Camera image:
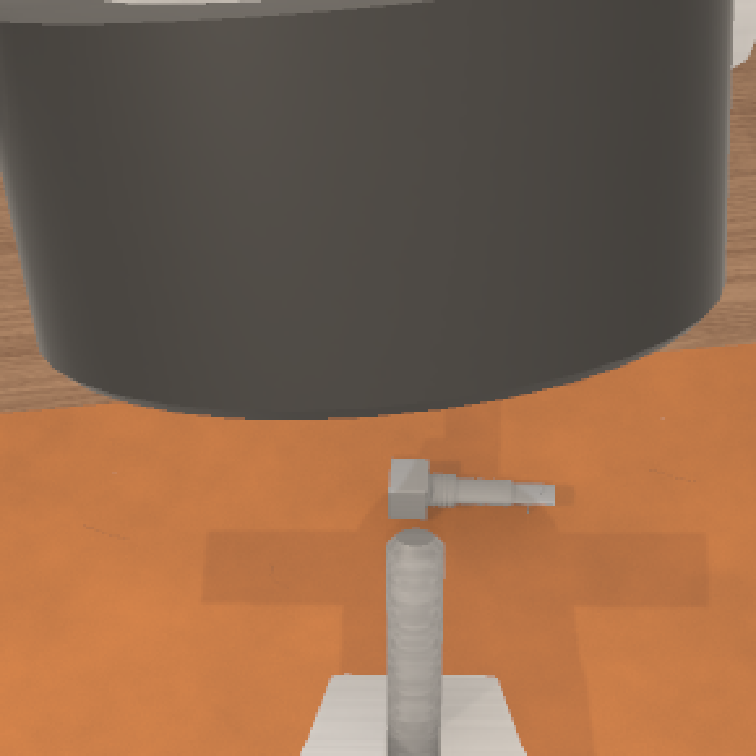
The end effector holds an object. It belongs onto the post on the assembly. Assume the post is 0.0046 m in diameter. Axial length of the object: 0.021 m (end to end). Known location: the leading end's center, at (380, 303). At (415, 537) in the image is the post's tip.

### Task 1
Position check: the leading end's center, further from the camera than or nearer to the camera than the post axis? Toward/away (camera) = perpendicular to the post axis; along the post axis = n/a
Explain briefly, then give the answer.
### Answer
Leading end at (380, 303), post at (415, 537)
Gap along the axis ≈ 19.4 mm
Pushed straight on, it lands at (382, 551)
Its miss has a component of 14.1 px nearer to the camera
Scale that way ≈ 6.05 px/mm
Offset = 14.1 / 6.05 = 2.3 mm
So: Nearer
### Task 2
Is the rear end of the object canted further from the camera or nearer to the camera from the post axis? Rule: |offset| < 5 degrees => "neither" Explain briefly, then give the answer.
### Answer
If it were straight, the object would be seen about 71° from end-on
It's seen about 74° from end-on
Its rear end leans 74 - 71 = 3° further from the camera, so its leading end points nearer to the camera
So: neither
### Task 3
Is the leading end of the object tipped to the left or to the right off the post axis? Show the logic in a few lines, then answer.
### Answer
Leading end at (380, 303)
10 mm back along its center line: (366, 153)
If it were straight, that would be at (379, 154)
The difference has a component of 13.0 px to the left
At about 15.19 px/mm, that's 13.0 / 15.19 = 0.9 mm
Its rear end leans asin(0.9 / 10) = 5° that way, so its leading end points to the right
So: Right
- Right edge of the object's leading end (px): (718, 276)
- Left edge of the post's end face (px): (396, 537)
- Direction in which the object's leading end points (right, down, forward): [0.08, 0.86, 0.51]
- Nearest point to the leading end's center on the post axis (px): (417, 292)
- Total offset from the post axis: 3.5 mm
